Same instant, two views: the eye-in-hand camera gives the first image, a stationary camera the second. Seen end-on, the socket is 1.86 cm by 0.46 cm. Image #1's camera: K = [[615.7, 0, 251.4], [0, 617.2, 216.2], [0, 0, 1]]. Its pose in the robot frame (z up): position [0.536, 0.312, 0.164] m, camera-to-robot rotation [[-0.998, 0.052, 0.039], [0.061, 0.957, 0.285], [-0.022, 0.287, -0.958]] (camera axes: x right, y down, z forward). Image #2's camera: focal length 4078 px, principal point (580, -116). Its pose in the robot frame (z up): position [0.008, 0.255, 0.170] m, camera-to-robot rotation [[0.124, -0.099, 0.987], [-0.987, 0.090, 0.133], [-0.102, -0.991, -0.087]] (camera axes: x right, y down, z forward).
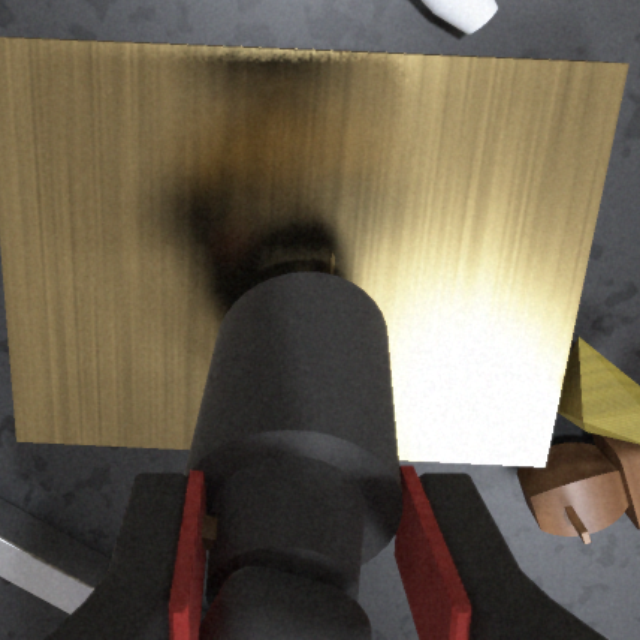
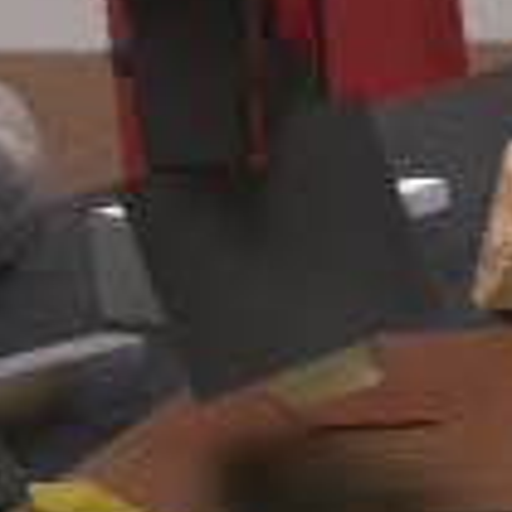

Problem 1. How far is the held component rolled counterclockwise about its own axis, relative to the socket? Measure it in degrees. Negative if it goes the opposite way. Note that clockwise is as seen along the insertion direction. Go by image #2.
-16

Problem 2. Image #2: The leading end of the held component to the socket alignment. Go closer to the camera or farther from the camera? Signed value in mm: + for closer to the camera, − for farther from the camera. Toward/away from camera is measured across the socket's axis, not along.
+5.1

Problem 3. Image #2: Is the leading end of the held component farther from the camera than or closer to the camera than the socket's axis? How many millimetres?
5.1 mm farther

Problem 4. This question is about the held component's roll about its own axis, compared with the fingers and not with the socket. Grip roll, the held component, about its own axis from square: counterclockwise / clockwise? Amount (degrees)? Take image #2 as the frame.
17 deg clockwise

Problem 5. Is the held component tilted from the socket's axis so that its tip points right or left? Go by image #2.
right

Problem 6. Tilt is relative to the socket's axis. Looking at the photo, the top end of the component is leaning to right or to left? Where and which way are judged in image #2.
left

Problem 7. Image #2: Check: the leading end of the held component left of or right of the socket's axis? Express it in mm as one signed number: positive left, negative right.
+4.5

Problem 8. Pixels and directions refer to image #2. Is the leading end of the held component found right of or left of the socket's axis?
left

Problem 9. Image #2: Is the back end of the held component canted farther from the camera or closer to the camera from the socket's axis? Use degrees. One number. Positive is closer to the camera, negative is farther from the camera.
-10

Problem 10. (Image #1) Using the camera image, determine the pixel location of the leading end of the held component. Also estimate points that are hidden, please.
(301, 329)

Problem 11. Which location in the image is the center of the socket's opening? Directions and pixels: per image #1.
(320, 293)

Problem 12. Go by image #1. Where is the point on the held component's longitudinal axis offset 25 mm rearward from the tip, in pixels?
(292, 442)

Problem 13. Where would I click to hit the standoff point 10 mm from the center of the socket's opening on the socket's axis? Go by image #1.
(324, 317)

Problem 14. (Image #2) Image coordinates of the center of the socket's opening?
(373, 426)

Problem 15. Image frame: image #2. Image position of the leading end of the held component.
(336, 397)

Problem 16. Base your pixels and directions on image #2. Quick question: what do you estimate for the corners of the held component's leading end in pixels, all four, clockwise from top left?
(281, 417), (296, 411), (391, 376), (377, 382)

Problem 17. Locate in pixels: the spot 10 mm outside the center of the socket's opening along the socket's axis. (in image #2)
(365, 353)

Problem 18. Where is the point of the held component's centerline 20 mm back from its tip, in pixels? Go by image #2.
(282, 257)

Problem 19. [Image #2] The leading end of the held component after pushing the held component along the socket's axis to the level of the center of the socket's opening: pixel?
(339, 422)

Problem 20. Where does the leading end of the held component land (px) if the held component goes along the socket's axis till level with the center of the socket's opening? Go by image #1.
(300, 320)

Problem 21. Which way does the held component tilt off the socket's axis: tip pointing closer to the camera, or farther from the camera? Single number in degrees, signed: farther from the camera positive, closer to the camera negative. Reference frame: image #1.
-16

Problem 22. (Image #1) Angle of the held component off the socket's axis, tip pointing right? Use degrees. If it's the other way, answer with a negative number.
+9

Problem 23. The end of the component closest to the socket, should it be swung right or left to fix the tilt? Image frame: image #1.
It should be swung left.
